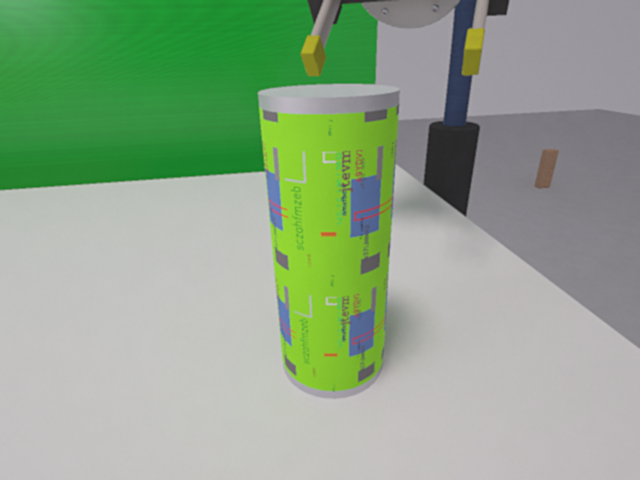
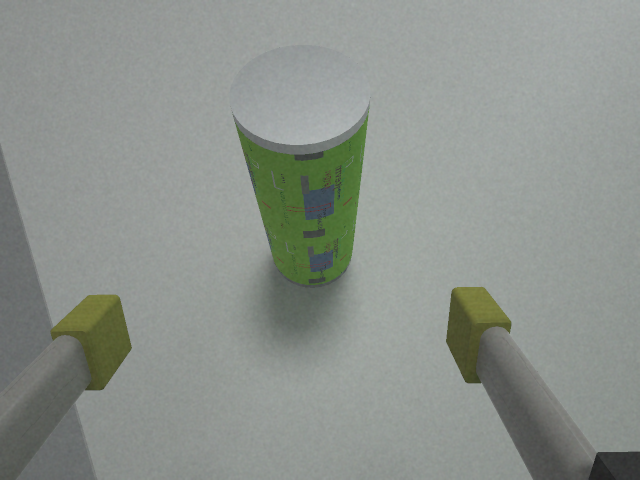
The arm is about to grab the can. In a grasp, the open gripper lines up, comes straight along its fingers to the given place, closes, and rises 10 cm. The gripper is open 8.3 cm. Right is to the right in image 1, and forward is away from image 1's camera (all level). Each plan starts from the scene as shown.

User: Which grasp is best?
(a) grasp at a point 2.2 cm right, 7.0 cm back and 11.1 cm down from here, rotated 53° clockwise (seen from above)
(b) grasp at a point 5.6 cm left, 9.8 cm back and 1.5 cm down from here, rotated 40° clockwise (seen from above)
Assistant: (b)
